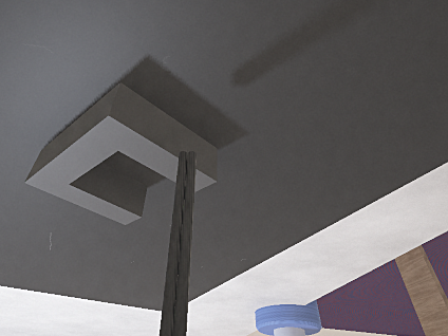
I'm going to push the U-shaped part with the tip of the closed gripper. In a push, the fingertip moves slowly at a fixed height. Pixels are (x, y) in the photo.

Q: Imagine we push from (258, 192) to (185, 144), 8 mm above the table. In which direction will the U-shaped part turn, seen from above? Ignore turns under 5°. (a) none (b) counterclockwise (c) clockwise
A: b
